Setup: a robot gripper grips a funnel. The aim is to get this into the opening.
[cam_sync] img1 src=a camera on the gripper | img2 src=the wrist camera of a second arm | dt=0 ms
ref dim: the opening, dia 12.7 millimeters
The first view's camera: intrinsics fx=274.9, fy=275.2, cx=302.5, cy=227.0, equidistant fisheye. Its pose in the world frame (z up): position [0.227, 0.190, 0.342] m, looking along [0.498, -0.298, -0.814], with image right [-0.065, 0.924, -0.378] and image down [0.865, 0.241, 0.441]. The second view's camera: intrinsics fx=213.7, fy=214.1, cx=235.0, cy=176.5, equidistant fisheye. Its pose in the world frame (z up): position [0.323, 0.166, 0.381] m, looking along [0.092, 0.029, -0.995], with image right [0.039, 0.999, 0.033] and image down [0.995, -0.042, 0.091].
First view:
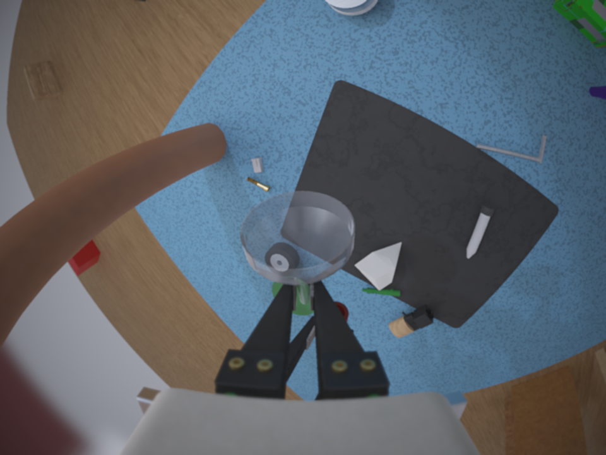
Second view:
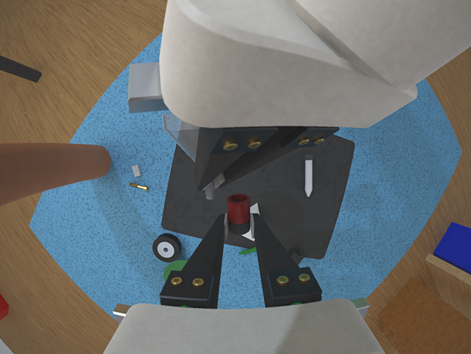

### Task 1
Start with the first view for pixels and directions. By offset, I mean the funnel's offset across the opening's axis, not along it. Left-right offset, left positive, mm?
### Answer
19 mm
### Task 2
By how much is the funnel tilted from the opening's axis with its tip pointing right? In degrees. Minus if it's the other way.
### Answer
2
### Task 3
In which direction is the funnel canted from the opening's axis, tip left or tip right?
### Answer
right
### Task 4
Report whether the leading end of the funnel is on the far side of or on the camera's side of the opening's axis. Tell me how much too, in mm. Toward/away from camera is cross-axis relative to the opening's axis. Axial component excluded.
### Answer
far side, 8 mm
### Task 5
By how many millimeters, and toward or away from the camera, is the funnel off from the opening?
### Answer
8 mm away from the camera.
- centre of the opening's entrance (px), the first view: (334,312)
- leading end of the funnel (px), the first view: (305,300)
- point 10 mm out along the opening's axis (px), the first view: (335,304)
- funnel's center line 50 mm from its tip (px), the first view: (299,247)
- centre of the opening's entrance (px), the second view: (238,198)
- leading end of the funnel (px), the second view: (211,197)
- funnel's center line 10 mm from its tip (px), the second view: (209,185)
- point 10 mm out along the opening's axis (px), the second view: (238,185)
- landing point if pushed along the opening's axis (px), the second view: (211,198)
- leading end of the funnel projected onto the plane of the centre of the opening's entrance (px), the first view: (305,300)
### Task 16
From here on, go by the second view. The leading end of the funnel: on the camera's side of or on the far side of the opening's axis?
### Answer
far side
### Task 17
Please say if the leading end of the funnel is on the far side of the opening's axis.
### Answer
yes
